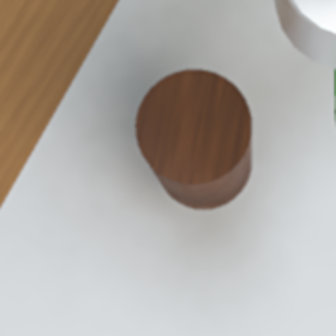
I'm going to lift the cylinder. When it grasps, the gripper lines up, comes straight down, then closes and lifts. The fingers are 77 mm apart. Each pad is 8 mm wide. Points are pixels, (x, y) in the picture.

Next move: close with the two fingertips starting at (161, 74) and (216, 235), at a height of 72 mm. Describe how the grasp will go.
It's held firmly, and lifts cleanly.
